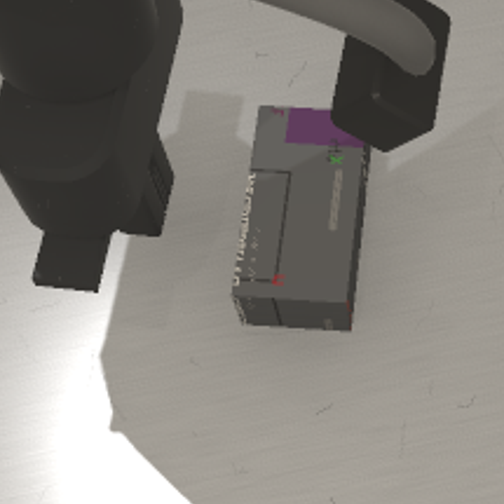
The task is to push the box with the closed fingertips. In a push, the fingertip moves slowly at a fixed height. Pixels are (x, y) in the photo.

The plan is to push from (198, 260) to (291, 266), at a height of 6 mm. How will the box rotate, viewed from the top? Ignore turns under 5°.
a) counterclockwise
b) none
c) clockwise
a

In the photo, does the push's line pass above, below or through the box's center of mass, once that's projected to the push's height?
Below it

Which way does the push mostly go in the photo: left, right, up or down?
right
